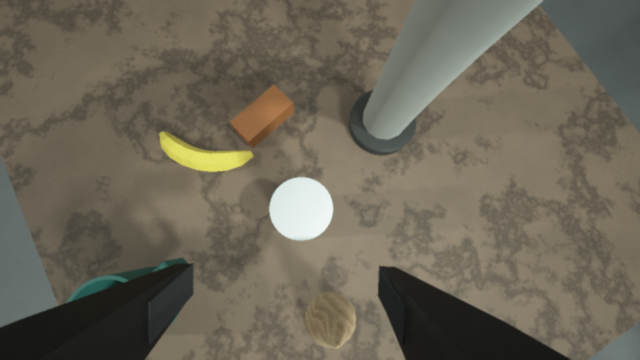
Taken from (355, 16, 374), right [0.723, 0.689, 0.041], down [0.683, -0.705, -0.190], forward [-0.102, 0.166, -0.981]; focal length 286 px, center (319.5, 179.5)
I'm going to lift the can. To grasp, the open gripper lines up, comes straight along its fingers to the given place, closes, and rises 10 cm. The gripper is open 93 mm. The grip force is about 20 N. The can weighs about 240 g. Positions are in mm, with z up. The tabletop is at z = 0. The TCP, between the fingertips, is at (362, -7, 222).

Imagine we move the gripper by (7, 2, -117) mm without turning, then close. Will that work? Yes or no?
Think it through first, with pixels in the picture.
Open fingertips: (251, 263) and (354, 265)
Their height above the table: 105 mm
Way in: clear.
Between the pads: nothing. They close 14 mm to the side of it.
Answer: No

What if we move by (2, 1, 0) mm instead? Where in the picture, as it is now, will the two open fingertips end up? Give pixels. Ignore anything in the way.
(197, 279) and (382, 281)

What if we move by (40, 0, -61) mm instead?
(267, 307) and (399, 308)

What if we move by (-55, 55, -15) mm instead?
(211, 139) and (364, 144)

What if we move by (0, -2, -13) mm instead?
(199, 278) and (369, 280)
